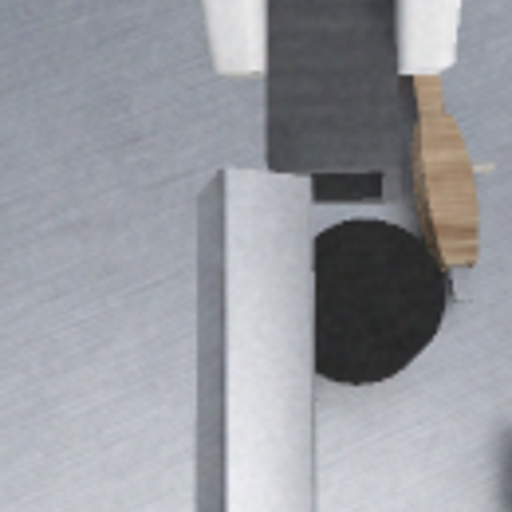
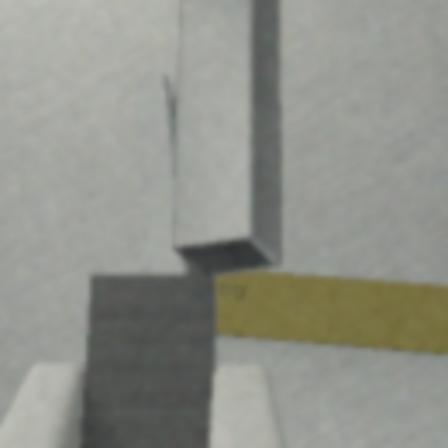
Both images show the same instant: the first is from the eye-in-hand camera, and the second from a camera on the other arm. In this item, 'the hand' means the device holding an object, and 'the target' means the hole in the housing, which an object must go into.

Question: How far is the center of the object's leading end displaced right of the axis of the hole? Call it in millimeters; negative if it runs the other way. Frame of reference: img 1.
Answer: -9
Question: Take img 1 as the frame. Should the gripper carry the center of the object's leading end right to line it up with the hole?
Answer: yes
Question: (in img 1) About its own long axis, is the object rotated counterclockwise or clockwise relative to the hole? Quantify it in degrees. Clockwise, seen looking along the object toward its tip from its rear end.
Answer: 21° clockwise
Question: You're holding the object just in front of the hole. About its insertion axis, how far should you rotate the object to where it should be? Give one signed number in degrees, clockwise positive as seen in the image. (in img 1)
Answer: -21°
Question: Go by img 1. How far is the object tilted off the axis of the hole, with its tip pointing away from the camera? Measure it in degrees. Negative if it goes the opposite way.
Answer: 2
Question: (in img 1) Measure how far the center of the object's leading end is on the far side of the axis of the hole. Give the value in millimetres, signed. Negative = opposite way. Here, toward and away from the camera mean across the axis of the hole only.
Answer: -7
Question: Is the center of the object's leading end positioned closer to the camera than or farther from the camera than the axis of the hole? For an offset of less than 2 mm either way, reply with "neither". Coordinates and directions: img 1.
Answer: closer
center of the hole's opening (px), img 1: (334, 187)
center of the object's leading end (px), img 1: (254, 186)
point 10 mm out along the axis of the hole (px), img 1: (336, 275)
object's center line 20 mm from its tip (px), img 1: (255, 371)
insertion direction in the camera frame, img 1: [-0.02, -0.97, 0.26]
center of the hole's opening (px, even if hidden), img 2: (156, 299)
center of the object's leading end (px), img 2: (227, 257)
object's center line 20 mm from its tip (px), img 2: (229, 101)
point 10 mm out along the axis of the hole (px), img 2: (159, 221)
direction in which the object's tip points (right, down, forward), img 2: [-0.01, 0.87, -0.50]
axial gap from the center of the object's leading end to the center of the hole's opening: 2 mm
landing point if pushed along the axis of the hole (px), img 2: (227, 273)
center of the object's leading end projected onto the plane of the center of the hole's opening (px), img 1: (253, 168)
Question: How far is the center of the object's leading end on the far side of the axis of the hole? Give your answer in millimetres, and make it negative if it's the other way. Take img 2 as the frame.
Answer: -8
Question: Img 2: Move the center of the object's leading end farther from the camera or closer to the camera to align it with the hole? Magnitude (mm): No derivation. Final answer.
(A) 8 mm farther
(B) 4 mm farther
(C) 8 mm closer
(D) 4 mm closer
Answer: A
